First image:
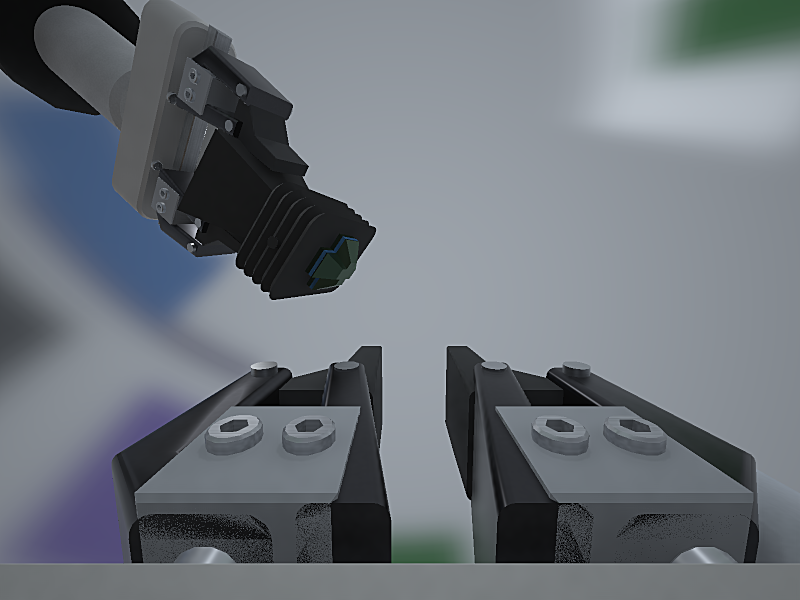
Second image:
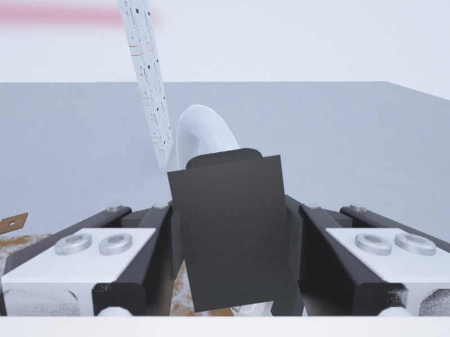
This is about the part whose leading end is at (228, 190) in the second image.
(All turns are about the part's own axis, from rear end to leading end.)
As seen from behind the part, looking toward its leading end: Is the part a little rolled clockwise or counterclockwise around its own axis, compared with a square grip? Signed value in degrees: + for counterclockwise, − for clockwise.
+9
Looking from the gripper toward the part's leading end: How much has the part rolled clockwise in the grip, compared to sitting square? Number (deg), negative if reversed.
-9
